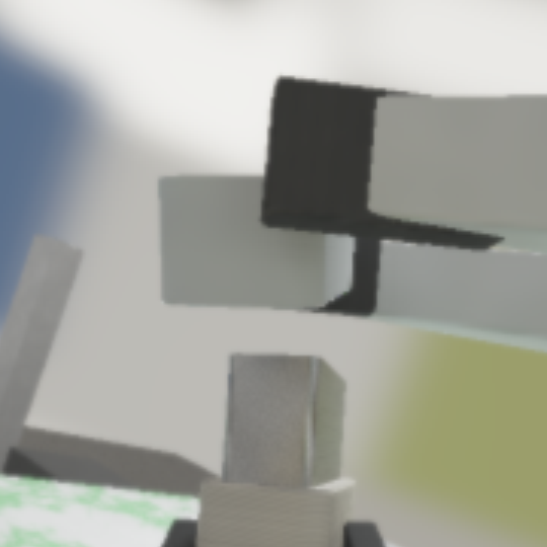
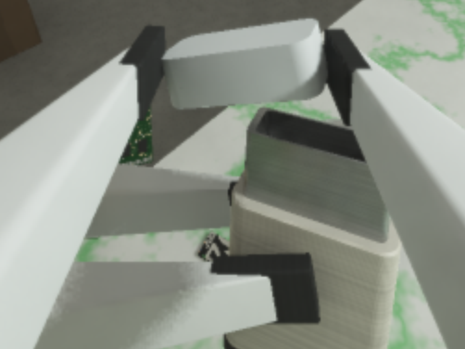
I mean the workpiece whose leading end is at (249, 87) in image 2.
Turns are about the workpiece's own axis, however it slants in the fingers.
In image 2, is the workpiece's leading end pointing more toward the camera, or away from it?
away
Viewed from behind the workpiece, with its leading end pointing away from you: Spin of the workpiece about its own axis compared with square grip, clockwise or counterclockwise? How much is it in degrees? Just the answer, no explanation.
clockwise, 19°
